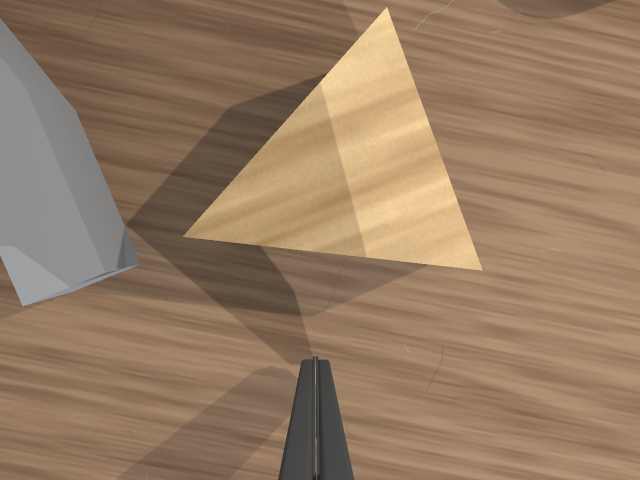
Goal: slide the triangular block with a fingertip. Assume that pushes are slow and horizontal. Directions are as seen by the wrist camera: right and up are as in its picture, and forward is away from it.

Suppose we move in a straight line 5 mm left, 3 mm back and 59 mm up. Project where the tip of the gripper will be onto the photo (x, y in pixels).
(300, 183)

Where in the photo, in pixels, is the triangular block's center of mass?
(346, 179)

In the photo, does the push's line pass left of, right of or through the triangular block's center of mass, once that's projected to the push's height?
Left of it

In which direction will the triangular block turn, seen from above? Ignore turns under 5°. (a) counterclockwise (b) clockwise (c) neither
b

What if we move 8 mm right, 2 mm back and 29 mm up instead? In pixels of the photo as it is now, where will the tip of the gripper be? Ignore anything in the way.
(341, 281)

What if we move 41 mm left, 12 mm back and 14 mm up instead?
(170, 336)
